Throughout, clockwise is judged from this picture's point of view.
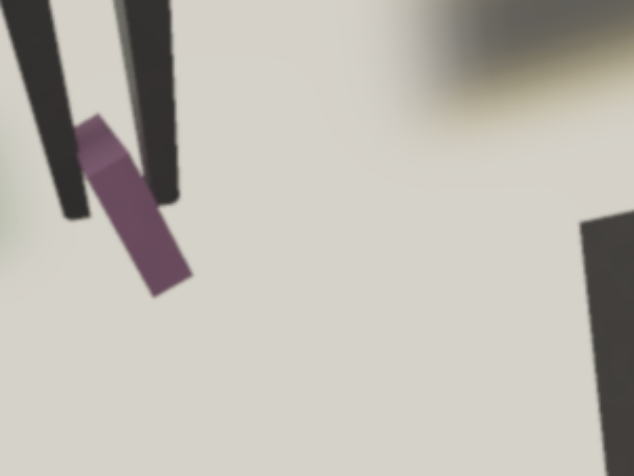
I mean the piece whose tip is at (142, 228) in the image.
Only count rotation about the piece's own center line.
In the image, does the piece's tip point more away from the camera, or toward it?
toward
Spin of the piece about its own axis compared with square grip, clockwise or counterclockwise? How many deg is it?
20 degrees counterclockwise
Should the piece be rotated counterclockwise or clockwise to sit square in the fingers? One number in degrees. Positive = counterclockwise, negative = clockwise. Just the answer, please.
-20
